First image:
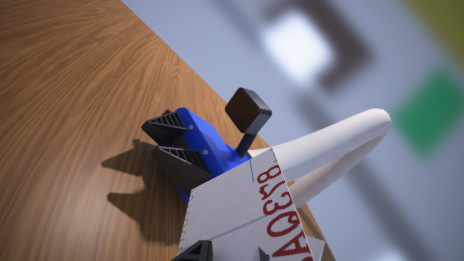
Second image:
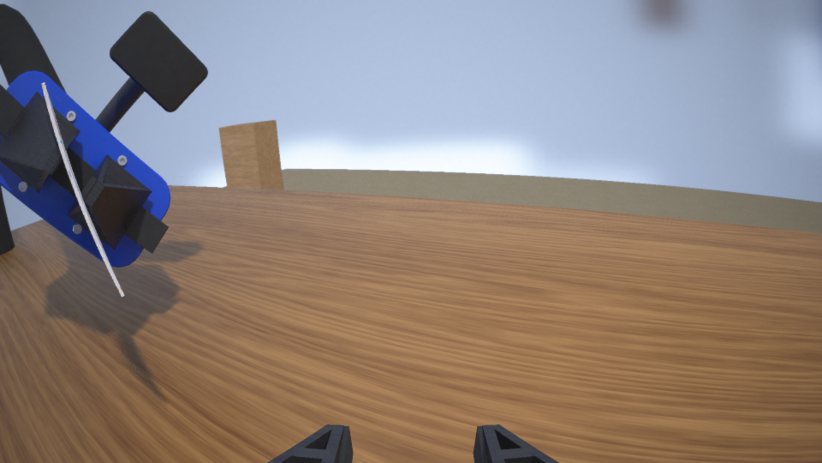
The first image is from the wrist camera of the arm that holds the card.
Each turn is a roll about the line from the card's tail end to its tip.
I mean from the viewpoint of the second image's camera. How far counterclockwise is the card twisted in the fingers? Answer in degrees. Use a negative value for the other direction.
-31
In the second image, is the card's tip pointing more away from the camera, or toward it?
Toward
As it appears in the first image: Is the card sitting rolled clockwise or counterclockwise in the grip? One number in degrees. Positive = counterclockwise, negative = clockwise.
31
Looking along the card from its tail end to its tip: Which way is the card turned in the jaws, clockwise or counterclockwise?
Counterclockwise
